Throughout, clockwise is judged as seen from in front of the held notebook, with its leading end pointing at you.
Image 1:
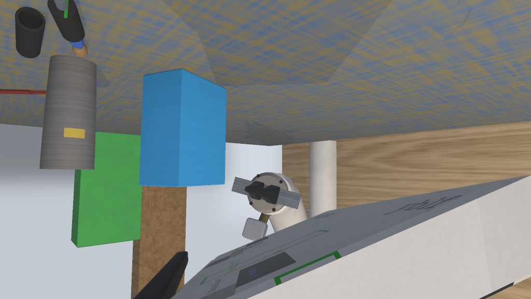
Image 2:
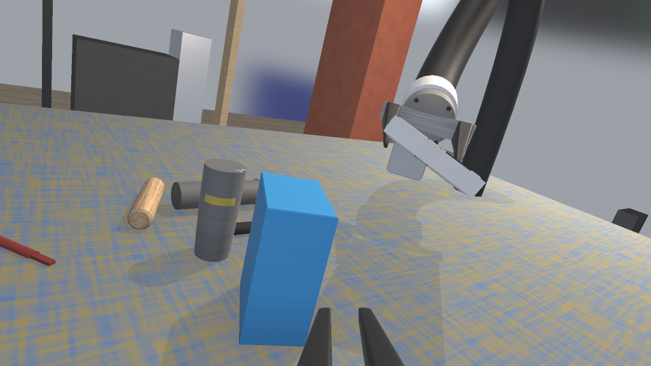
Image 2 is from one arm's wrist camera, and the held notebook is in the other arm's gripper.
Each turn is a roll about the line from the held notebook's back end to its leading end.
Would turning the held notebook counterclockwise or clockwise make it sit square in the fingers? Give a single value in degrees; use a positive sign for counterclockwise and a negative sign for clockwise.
21
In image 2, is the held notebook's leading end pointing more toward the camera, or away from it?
toward
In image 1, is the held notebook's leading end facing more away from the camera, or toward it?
away
